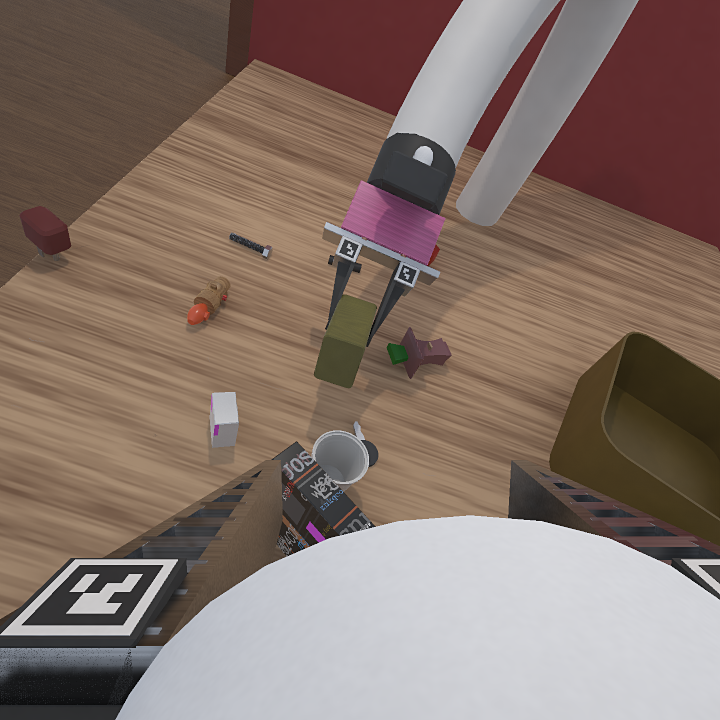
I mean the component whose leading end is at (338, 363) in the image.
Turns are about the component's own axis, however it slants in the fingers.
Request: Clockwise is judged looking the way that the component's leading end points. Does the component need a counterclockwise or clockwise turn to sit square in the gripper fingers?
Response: counterclockwise
